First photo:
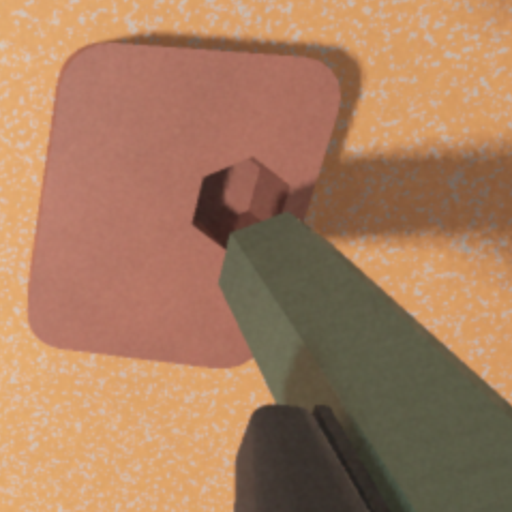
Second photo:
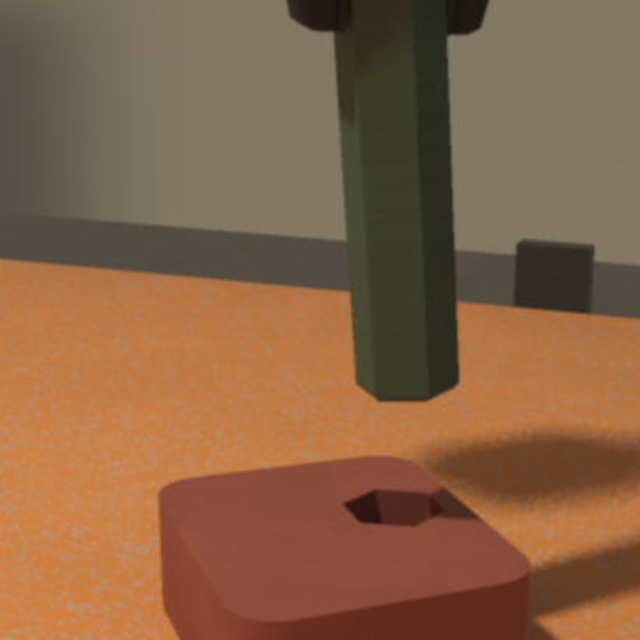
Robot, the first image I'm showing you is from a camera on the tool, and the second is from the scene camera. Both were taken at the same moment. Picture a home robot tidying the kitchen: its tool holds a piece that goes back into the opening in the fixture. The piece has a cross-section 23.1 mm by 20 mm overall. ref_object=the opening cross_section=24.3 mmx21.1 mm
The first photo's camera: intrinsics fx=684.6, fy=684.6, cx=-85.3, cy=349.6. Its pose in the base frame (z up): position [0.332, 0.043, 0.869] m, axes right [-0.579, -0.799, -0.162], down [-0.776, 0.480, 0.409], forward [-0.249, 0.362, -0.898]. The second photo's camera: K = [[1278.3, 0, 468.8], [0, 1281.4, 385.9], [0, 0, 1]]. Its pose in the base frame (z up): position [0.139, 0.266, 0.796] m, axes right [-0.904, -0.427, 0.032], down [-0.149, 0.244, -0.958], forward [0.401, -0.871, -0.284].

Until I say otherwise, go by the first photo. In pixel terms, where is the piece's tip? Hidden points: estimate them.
[271, 262]
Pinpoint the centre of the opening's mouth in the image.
[239, 205]
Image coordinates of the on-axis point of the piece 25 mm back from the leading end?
[302, 302]
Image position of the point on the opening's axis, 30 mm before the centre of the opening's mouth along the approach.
[276, 236]
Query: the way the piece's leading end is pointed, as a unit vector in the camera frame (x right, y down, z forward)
[0.24, -0.41, 0.88]
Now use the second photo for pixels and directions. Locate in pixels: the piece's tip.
[407, 388]
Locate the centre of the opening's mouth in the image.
[394, 507]
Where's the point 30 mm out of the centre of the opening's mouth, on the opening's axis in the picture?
[396, 382]
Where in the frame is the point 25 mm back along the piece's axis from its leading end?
[402, 278]
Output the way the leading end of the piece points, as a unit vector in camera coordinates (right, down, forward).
[0.03, 0.95, 0.32]
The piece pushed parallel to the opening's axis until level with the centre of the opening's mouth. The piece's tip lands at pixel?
[405, 516]
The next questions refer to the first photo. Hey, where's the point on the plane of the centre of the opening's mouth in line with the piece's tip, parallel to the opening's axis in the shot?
[235, 227]
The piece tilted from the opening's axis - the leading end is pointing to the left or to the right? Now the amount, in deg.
4° right
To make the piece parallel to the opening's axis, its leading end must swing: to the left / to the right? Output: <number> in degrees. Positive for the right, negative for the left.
-4
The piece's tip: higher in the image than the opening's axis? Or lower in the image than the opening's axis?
Lower
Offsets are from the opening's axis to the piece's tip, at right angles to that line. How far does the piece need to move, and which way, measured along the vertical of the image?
5.8 mm toward the top
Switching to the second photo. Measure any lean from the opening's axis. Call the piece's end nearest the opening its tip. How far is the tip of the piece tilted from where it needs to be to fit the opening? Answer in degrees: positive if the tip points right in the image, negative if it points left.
+4°
